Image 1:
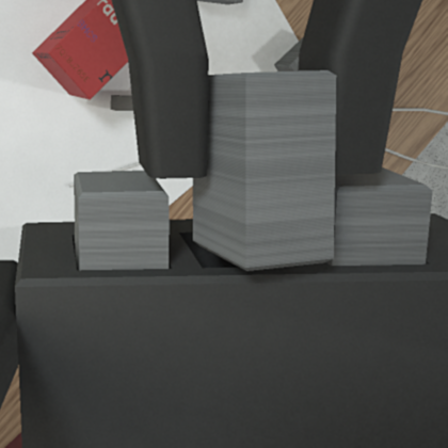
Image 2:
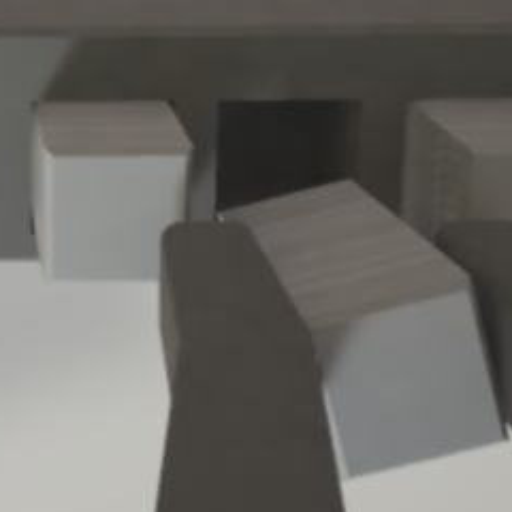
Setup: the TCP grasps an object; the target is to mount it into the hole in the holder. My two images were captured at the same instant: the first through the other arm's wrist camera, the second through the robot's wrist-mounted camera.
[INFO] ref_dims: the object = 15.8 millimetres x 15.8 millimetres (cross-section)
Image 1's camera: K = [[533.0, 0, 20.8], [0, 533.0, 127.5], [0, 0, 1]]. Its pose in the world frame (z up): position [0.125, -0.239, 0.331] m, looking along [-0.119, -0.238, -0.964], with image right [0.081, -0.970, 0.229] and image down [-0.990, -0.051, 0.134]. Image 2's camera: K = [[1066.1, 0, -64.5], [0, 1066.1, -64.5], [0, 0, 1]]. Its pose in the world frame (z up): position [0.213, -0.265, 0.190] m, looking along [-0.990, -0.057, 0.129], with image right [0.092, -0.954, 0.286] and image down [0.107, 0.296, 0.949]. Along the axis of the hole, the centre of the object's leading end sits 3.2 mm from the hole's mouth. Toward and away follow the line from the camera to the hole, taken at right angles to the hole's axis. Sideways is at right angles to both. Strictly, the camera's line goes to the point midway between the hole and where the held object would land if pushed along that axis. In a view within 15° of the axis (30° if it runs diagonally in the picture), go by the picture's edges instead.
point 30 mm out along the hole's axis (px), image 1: (239, 92)
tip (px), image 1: (258, 253)
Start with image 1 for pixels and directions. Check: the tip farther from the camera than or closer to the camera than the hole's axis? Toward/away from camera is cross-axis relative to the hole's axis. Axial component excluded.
closer
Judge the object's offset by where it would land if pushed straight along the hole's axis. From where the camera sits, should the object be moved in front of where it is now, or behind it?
behind
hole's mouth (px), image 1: (234, 247)
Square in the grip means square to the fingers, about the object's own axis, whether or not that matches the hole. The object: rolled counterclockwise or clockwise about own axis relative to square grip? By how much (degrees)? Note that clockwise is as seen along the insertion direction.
14° counterclockwise
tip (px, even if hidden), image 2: (297, 257)
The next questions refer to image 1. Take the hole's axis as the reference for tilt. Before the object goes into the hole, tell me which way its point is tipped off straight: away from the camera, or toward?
Toward
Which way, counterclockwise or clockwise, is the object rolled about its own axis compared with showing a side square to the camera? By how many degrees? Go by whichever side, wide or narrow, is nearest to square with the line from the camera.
36° counterclockwise
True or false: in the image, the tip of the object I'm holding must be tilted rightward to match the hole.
False
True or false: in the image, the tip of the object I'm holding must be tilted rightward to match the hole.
False
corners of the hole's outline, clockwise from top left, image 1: (178, 232), (261, 230), (300, 266), (202, 268)
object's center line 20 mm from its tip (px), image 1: (259, 138)
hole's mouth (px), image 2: (287, 167)
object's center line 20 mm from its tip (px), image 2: (361, 330)
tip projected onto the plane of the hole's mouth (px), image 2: (289, 244)
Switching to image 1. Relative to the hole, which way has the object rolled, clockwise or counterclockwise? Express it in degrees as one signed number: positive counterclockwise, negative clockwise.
14
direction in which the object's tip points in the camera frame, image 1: [0.03, 1.00, 0.07]
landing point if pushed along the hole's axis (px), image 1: (257, 270)
